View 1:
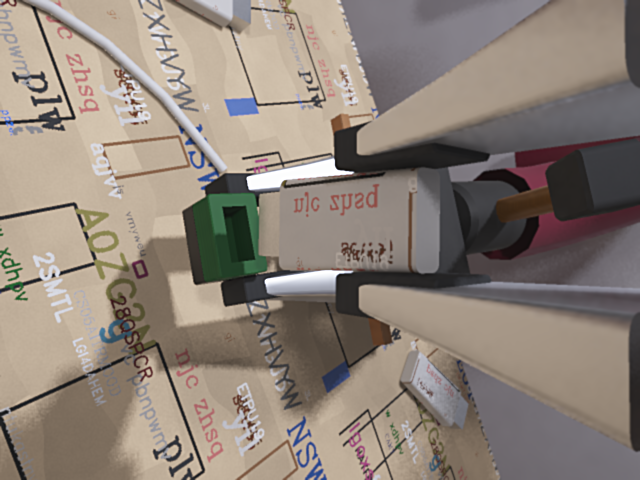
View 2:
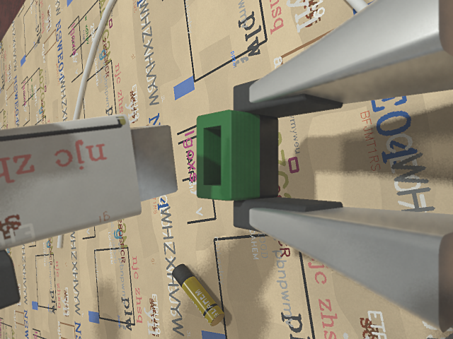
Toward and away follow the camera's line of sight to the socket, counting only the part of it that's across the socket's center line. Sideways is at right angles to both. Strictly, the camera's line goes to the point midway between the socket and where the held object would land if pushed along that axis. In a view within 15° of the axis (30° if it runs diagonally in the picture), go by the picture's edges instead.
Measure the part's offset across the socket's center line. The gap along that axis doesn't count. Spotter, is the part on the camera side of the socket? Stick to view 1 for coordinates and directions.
No
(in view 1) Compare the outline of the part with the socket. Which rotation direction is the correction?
Counterclockwise
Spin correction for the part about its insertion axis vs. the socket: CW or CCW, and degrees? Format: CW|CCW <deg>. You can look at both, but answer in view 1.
CCW 5
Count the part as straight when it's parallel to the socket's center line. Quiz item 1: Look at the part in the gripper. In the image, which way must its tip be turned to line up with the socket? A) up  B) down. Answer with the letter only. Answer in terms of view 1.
B
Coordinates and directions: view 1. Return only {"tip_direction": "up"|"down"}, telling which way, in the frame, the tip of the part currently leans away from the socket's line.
{"tip_direction": "up"}
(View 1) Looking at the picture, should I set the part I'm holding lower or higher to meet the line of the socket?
higher
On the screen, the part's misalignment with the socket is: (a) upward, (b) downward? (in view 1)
(b) downward
